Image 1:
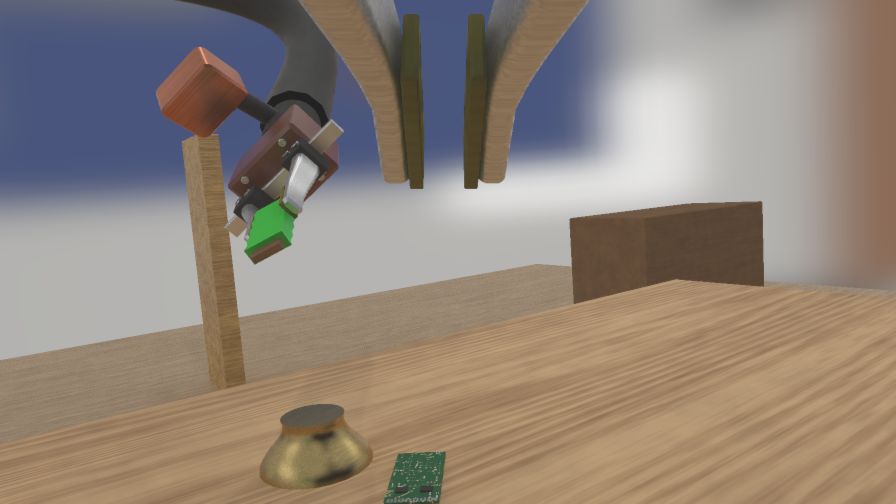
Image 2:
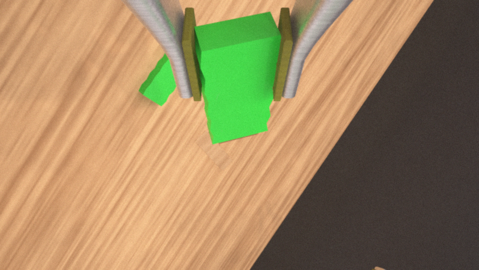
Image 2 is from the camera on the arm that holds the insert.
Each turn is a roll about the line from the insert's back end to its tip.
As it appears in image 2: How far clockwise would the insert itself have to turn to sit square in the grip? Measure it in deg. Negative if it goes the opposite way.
16
